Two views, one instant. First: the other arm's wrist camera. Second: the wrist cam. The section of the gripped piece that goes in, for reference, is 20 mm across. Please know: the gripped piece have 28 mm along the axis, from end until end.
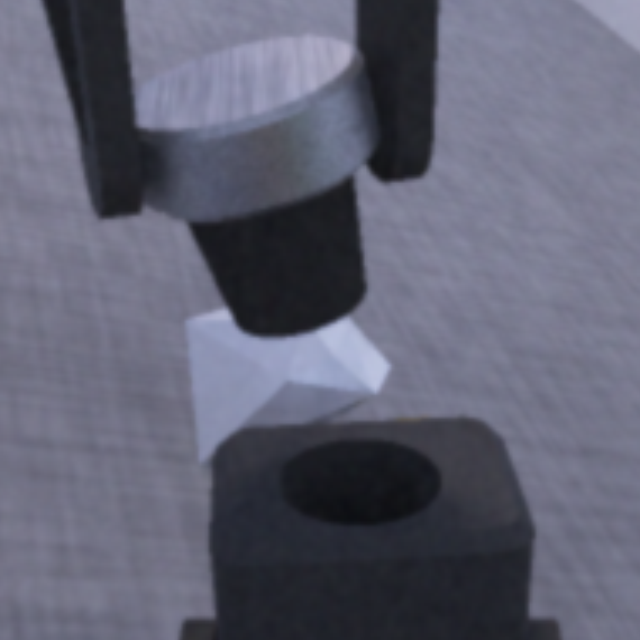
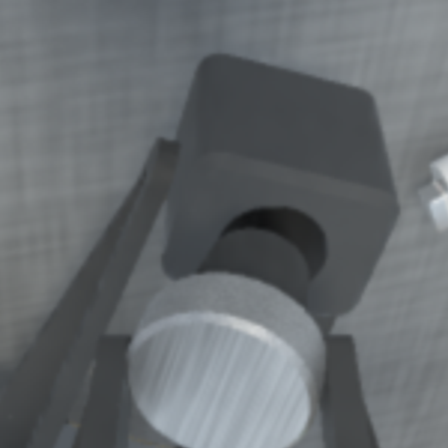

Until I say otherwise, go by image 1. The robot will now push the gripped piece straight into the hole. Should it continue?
No. Swing the gripped piece's tail end 12° right and 4° to the far side, pivoting on its leading end. Shift the gripped piece 6.8 mm right and 9.7 mm to the near side. Then guide it straight in.
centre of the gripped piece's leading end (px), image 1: (300, 302)
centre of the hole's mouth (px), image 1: (359, 479)
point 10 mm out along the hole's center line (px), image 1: (358, 408)
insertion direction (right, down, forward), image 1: [0.01, 0.85, 0.52]
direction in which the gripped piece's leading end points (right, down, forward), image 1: [0.22, 0.79, 0.57]
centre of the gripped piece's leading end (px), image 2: (257, 271)
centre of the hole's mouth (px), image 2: (272, 250)
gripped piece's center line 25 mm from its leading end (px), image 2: (222, 380)
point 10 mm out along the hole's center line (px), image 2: (274, 286)
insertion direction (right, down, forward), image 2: [-0.01, -0.57, 0.82]
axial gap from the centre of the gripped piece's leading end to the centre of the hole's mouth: 19.7 mm
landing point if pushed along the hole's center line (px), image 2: (255, 199)
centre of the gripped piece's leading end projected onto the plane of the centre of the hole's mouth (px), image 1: (305, 441)
